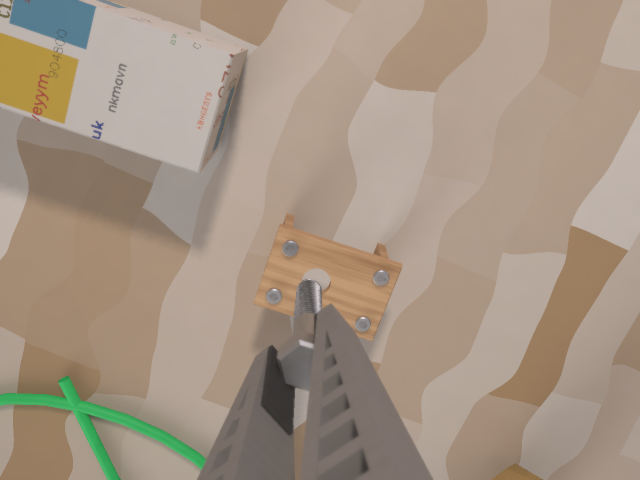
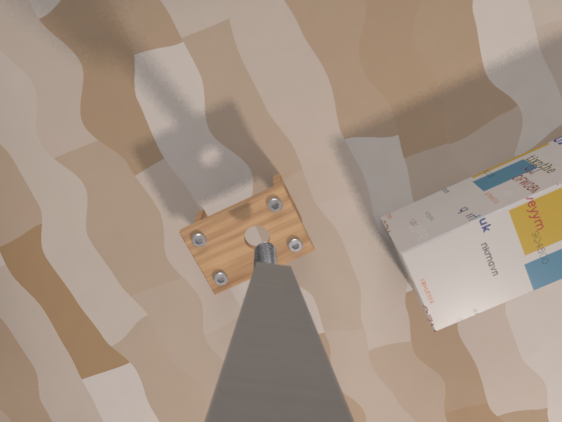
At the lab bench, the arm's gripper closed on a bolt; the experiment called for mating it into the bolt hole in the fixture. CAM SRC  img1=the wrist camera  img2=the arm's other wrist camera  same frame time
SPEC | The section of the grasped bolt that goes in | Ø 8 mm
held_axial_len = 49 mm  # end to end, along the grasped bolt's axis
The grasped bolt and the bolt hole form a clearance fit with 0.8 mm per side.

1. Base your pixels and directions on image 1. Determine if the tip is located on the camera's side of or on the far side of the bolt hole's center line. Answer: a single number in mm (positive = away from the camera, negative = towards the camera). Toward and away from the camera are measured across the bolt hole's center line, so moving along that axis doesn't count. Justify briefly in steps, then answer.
Image 1: tip at (309, 290), bolt hole at (316, 282)
Image 2: tip at (265, 251), bolt hole at (257, 237)
Let g be the gap along the axis, d the offset away from image 1's camera, and s the offset to the right in image 1
s ≈ -2.1 mm
In image 1 it looks 2.5 mm out along the axis: 0.37 g + 0.93 d + 0.01 s = 2.5
In image 2 it looks 4.9 mm out along the axis: 0.37 g - 0.66 d + 0.66 s = 4.9
Solving: g = 12.8 mm, d = -2.4 mm
=> -2.4
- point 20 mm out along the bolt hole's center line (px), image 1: (315, 306)
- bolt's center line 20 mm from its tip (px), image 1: (307, 317)
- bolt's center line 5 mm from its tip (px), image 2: (265, 257)
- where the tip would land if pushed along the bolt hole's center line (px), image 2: (265, 238)
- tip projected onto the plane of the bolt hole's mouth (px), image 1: (310, 275)
